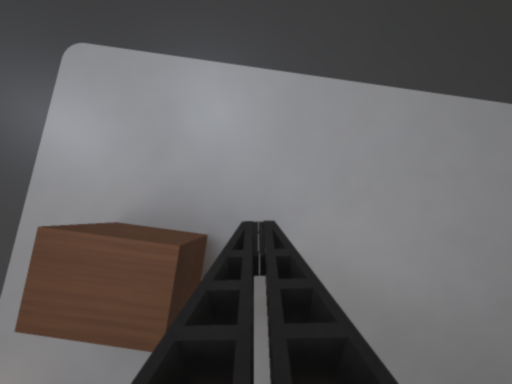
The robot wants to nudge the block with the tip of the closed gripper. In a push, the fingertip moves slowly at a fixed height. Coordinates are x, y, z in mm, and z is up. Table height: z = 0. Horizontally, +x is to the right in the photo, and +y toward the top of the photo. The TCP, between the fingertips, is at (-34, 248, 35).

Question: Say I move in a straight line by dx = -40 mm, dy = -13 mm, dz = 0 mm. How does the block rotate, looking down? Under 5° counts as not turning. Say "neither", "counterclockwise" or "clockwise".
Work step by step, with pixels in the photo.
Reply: The push goes from (258, 231) to (167, 261).
In the photo, it goes mostly left.
The center of mass is at (133, 271). Projected to the push's height, it's at (120, 278).
The push's line passes through the center of mass.
Pushing left, through the center of mass, slides it with almost no turn.
Answer: neither

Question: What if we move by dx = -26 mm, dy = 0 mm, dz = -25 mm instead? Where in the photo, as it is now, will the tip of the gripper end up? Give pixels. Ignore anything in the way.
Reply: (211, 227)

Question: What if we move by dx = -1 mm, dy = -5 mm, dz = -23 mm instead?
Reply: (257, 237)

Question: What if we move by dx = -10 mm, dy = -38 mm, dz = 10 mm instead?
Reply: (232, 332)
